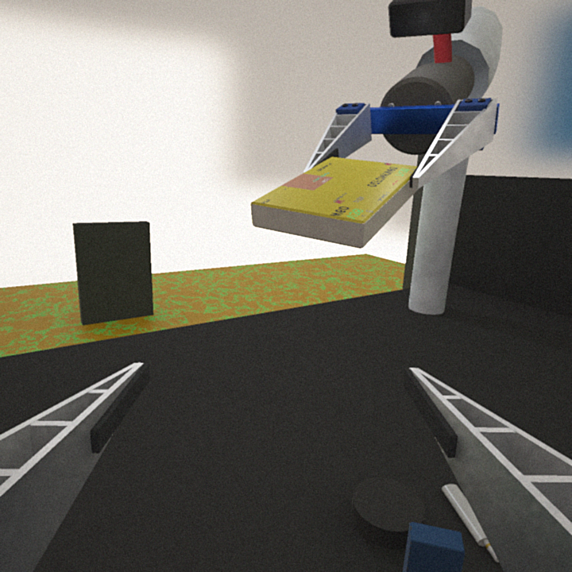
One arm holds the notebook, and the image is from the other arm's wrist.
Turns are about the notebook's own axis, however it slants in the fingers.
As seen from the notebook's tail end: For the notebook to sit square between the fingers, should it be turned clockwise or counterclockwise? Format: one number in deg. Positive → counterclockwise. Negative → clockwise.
-4.2
